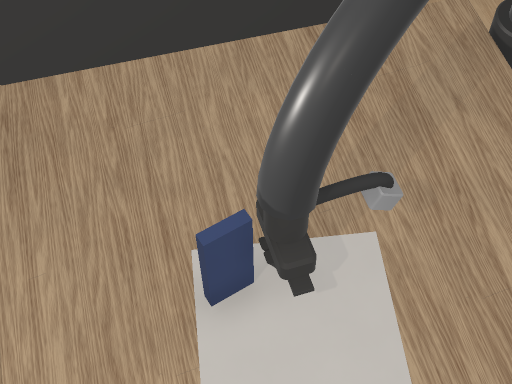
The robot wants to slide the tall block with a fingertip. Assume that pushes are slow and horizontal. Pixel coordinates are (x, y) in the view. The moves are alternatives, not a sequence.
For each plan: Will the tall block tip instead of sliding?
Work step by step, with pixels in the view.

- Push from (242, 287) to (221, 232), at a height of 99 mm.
Center of mass: (226, 260)
The push is 99 mm up, and the edge of the base is 8 mm past the center of mass.
Tipping takes table friction over about 0.1, and most tables have more.
Answer: Yes

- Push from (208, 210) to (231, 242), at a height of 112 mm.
Center of mass: (226, 260)
The push is 112 mm up, and the edge of the base is 7 mm past the center of mass.
Tipping takes table friction over about 0.1, and most tables have more.
Answer: Yes
